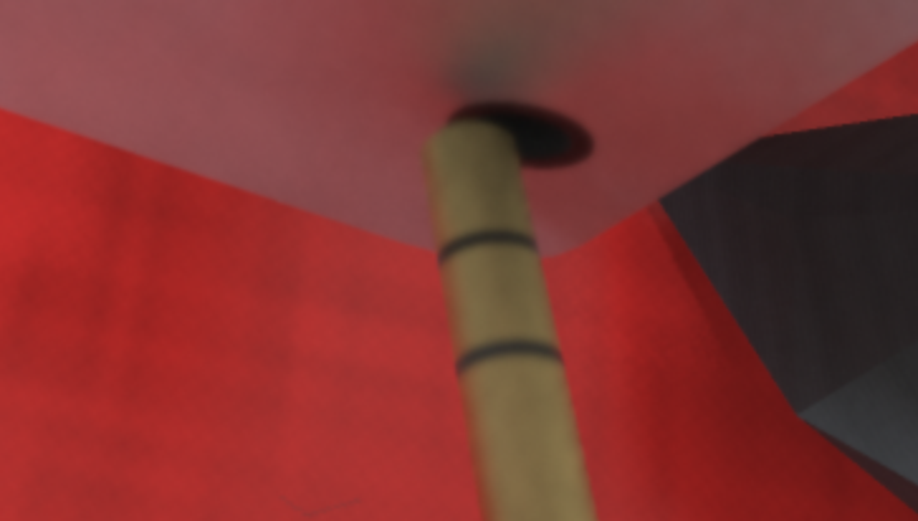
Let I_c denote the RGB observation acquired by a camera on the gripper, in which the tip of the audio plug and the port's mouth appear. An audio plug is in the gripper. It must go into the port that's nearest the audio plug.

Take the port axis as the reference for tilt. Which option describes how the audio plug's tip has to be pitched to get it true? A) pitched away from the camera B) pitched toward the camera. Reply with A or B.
B
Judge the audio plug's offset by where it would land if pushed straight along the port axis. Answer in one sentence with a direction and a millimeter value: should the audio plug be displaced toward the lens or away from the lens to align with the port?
It should be displaced 2.1 mm away from the lens.
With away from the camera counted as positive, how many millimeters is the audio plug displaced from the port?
-2.1 mm
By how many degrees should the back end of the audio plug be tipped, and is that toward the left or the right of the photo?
16.9°, toward the left.
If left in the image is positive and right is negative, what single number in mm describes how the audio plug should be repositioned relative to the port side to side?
-3.6 mm
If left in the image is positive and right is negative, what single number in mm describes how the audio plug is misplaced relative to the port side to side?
+3.6 mm
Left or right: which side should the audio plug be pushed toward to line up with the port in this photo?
right
